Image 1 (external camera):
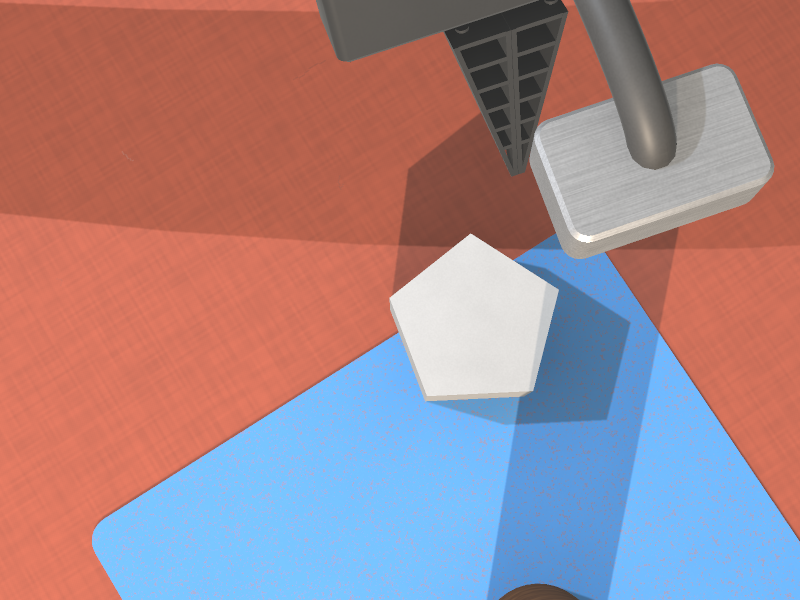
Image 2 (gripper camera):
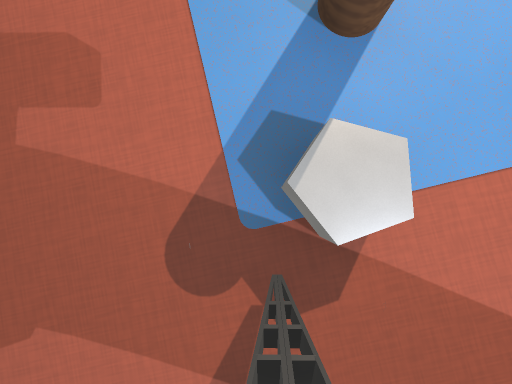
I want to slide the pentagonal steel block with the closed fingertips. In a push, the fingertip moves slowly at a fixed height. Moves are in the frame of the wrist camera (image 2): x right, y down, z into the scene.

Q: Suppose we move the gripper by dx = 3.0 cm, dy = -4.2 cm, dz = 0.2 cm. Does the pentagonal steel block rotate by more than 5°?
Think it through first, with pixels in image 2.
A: The push goes from [276, 278] to [324, 209].
In image 2, it goes mostly up.
The center of mass is at [342, 183].
The push's line passes through the center of mass.
Pushing up, through the center of mass, slides it with almost no turn.
Answer: No.
